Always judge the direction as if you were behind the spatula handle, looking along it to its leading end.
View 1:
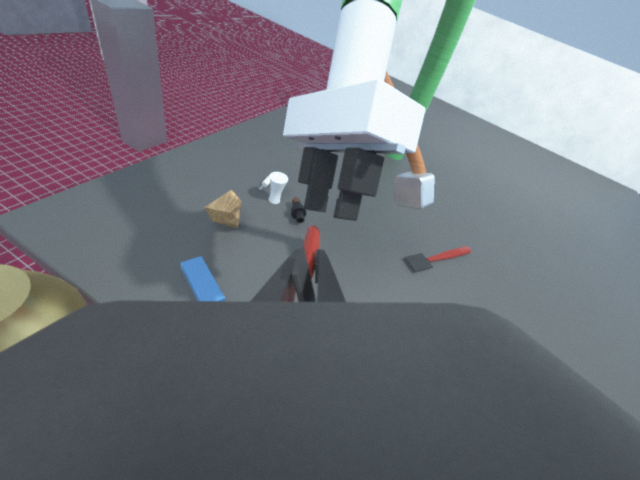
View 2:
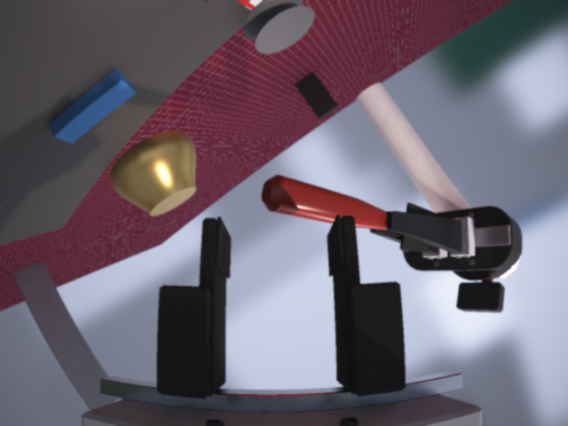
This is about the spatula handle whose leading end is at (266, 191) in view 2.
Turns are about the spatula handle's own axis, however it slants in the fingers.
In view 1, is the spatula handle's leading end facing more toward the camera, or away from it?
Away

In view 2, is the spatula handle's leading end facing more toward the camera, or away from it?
Toward

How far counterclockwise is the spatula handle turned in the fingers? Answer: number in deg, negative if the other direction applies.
+12.1
